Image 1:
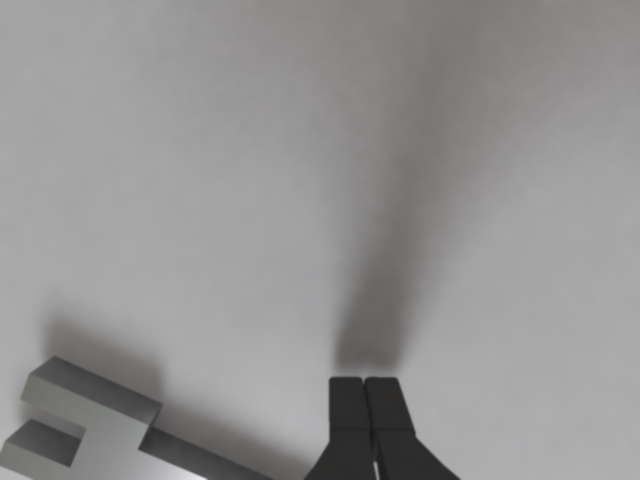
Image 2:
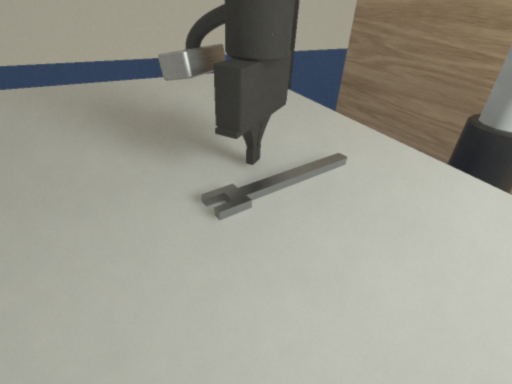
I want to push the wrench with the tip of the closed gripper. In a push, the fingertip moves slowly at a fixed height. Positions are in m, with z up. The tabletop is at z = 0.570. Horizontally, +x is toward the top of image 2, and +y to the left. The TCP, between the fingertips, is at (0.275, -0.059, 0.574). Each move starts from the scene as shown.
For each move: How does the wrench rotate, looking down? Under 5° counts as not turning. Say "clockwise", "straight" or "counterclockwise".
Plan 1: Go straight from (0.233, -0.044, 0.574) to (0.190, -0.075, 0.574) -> counterclockwise
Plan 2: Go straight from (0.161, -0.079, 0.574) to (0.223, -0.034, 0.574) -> clockwise
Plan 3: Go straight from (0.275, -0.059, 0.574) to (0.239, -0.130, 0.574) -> clockwise
